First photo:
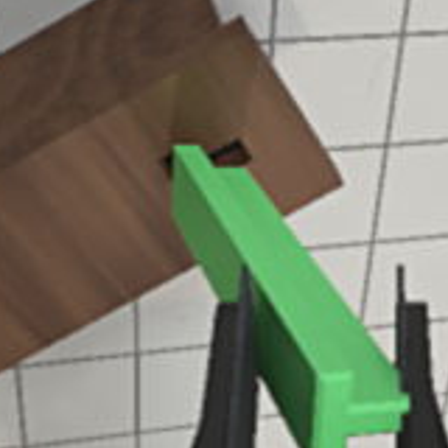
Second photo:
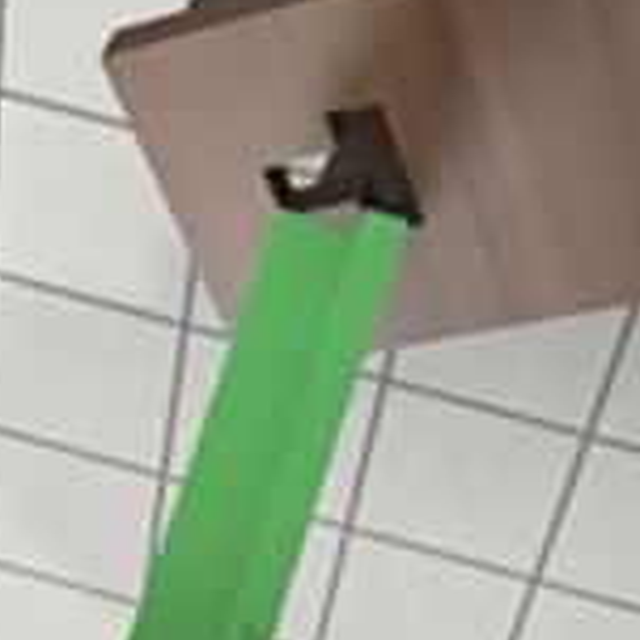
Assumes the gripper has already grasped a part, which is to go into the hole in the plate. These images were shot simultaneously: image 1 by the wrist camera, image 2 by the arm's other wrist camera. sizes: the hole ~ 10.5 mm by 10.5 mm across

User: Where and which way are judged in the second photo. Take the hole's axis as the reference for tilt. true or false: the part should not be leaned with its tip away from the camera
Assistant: false
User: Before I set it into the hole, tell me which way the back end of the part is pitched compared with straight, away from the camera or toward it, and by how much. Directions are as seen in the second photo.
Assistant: Away from the camera by 18.6°
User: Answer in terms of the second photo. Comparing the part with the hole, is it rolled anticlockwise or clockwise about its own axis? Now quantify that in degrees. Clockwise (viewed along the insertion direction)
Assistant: Clockwise, 34.4°
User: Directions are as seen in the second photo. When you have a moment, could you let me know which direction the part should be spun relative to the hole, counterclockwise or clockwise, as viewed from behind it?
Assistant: Counterclockwise
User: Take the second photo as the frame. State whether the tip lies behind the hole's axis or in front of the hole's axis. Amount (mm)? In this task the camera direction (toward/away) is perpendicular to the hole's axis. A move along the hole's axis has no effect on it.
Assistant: Behind, 1.3 mm
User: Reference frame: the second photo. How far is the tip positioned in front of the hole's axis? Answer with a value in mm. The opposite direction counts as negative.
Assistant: -1.3
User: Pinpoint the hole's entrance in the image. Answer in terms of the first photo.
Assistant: (211, 168)
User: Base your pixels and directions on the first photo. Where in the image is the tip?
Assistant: (208, 179)
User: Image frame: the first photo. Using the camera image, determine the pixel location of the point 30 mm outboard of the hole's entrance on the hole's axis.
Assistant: (261, 322)
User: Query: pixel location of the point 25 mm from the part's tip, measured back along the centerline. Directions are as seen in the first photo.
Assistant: (253, 247)
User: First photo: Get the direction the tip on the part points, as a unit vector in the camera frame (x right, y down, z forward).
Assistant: [-0.30, -0.41, 0.86]
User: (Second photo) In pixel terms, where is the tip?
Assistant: (337, 234)
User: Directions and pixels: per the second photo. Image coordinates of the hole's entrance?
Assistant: (336, 179)
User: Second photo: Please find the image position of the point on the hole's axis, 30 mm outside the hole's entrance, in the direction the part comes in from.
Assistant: (233, 447)
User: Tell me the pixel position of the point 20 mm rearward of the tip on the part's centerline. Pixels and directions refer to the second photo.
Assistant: (257, 471)
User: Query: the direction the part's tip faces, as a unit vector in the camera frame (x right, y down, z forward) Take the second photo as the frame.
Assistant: [0.30, -0.90, 0.31]
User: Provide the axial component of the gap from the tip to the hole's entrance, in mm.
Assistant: 4.2 mm
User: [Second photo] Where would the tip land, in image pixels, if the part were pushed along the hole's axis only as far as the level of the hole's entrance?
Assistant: (350, 200)
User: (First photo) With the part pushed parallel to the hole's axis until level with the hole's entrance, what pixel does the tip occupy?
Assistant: (202, 159)
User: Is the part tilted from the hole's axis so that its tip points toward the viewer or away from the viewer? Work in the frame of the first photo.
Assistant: Away
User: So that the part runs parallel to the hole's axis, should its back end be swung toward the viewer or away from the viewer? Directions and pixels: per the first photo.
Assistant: Away
